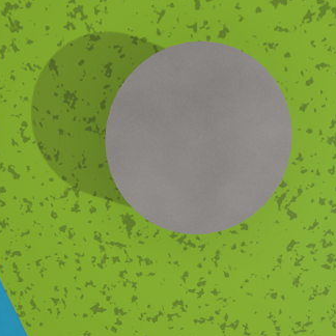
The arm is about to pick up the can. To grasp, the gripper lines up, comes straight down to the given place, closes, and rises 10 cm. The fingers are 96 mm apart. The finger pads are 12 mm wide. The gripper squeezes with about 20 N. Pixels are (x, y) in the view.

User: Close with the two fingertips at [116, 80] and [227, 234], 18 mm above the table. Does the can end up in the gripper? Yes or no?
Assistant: Yes
